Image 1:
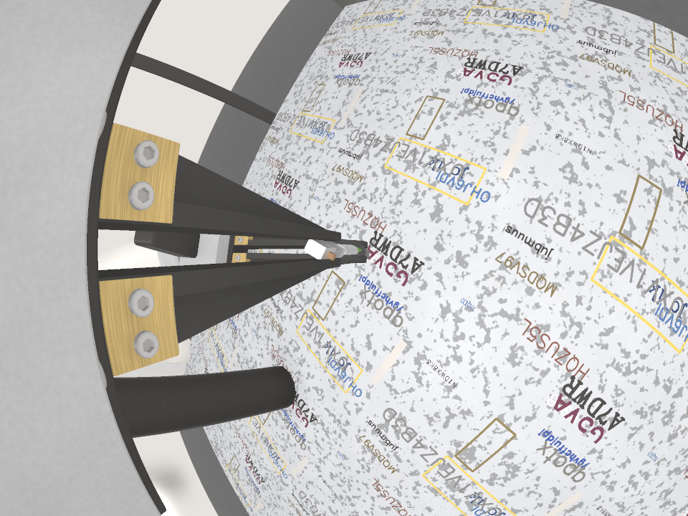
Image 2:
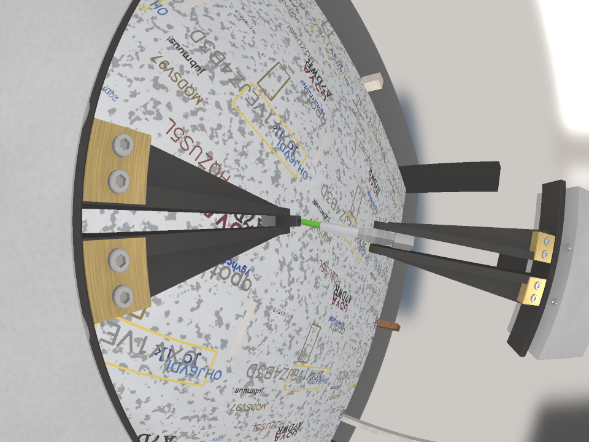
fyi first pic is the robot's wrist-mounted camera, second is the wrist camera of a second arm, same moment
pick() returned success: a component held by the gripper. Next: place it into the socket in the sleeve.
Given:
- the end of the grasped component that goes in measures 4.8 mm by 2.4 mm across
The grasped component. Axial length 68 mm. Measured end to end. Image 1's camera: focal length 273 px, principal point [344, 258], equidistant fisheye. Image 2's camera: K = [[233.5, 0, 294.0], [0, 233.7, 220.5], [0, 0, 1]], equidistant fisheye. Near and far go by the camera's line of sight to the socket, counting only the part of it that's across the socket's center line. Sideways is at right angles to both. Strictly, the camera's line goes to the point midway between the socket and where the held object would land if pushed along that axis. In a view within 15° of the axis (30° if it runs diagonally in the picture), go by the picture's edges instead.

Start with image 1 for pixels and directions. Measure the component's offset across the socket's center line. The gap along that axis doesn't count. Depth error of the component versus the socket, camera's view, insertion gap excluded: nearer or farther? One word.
nearer
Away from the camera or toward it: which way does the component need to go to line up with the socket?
away
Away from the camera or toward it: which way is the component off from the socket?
toward
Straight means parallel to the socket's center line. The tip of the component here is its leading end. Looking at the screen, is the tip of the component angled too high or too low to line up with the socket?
Too high
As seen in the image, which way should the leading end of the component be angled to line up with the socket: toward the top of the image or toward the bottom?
bottom
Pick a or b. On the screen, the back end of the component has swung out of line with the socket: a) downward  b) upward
a
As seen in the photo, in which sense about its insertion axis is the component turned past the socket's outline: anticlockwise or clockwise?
clockwise
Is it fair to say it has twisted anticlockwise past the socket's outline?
No
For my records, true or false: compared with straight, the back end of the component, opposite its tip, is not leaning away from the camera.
True
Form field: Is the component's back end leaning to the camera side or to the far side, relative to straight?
The back end leans 6° to the camera side.
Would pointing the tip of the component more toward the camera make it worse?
No
